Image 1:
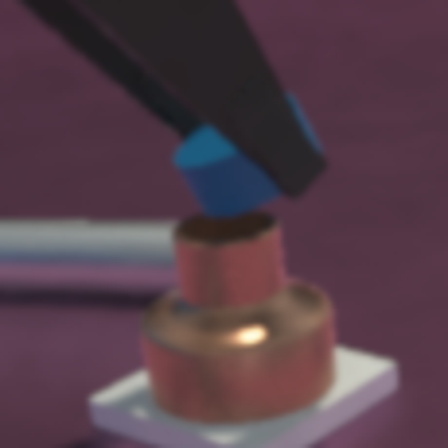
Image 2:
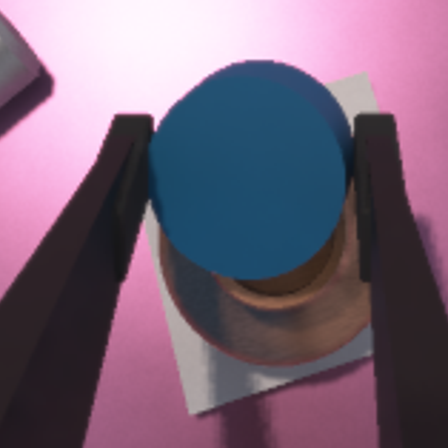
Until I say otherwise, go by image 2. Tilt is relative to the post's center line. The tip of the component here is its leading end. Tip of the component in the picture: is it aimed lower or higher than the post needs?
higher
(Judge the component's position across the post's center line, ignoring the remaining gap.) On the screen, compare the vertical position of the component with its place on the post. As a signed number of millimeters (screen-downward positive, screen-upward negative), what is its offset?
-12 mm
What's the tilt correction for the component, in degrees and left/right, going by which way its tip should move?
8.2° left
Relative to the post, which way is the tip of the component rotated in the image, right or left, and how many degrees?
Right, 8.2 degrees
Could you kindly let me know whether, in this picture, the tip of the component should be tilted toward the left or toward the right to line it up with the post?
The tip should be tilted toward the left.
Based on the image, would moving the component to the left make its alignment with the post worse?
Yes
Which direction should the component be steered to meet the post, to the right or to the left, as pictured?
It should be steered to the right.
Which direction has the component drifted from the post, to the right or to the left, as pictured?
It has drifted to the left.
